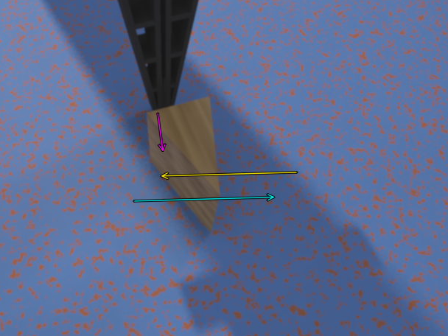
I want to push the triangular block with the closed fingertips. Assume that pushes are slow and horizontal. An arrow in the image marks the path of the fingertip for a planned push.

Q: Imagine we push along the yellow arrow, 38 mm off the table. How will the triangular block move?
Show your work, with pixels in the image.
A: The push goes from [296, 172] to [161, 175].
In the image, it goes mostly left.
The center of mass is at [189, 157]. Projected to the push's height, it's at [190, 139].
The push's line passes below the center of mass.
Pushing left, below the center of mass, turns it clockwise.
Answer: It slides, and turns clockwise by about 60° (seen from above).
